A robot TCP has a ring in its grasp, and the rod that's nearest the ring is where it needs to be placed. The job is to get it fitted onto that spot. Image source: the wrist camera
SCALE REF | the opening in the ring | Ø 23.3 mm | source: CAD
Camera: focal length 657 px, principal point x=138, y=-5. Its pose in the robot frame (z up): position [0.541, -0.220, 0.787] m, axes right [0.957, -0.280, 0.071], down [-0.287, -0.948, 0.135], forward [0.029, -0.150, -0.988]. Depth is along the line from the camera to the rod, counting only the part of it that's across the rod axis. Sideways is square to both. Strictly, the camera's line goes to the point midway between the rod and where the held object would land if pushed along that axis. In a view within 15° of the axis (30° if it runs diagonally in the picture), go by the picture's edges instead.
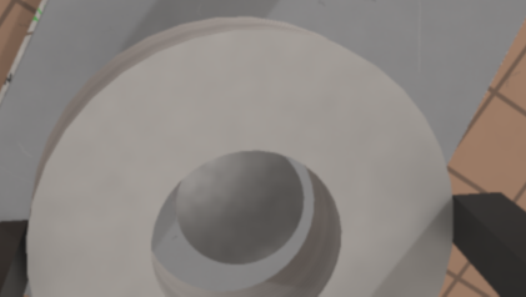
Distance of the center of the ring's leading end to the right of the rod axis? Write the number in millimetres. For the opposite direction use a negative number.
-1.7

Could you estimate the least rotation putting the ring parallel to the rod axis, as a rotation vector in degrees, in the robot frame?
[-1, -2, 0]

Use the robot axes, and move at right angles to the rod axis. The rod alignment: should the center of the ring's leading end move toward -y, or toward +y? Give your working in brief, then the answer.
Move to the right ≈ 1.7 mm, along [0.99, 0.15, 0.00]
Move further from the camera ≈ 4.4 mm, along [0.15, -0.99, 0.00]
y: 1.7 × 0.15 + 4.4 × -0.99 = -4.1 mm
Answer: -y

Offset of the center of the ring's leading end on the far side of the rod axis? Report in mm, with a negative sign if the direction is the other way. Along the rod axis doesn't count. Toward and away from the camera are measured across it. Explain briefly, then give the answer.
Leading end at x=229, y=209, rod at x=240, y=203
Gap along the axis ≈ 8.3 mm
Pushed straight on, it lands at x=217, y=183
Its miss has a component of 28.4 px nearer to the camera
Scale that way ≈ 6.43 px/mm
Offset = 28.4 / 6.43 = 4.4 mm
Answer: -4.4

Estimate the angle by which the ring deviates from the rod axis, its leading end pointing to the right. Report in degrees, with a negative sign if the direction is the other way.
-2

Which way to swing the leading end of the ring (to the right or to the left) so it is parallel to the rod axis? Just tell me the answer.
Right

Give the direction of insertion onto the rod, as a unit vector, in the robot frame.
[0.00, 0.00, -1.00]
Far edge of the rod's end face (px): x=265, y=257
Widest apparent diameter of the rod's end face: 130 px
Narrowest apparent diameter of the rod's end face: 120 px
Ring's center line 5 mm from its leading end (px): x=239, y=227
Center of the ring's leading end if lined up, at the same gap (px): x=254, y=232
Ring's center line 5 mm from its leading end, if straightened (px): x=237, y=228
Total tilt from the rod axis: 2°
